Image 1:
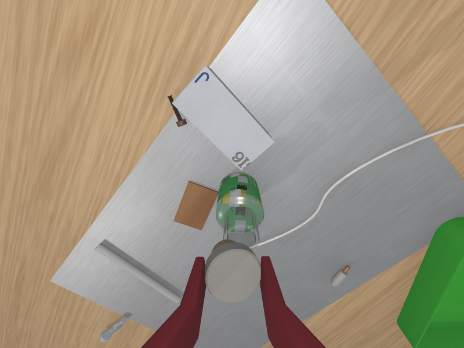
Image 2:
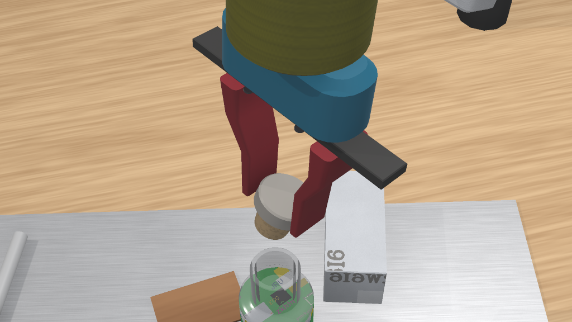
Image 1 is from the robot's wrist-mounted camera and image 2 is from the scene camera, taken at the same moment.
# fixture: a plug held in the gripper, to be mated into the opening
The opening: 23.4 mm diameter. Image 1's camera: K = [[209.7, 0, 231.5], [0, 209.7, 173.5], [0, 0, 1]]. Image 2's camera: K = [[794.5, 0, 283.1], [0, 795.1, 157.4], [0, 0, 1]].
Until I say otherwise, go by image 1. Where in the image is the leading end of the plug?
(226, 253)

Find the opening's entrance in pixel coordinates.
(241, 239)

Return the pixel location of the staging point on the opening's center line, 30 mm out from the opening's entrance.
(243, 271)

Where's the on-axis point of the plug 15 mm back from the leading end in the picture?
(230, 265)

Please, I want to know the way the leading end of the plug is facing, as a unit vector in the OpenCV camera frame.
[-0.20, -0.13, 0.97]

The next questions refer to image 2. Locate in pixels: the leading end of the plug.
(271, 224)

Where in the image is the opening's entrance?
(275, 268)

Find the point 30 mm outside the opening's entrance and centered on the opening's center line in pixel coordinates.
(274, 238)

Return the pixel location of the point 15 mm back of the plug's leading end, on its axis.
(280, 208)

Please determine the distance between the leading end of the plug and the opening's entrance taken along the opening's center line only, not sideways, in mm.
22.6

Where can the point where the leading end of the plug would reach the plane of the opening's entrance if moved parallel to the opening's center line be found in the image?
(272, 247)

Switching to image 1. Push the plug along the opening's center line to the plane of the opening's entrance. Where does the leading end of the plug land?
(226, 231)

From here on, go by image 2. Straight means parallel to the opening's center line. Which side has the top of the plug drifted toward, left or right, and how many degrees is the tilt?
Right, 20°

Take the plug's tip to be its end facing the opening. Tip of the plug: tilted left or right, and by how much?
Left by 20°

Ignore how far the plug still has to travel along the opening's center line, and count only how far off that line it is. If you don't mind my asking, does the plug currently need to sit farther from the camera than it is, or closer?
closer

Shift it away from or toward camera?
Toward

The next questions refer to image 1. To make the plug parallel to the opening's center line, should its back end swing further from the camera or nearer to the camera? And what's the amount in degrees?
17 degrees further

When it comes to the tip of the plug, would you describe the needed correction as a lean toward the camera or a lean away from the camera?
Toward
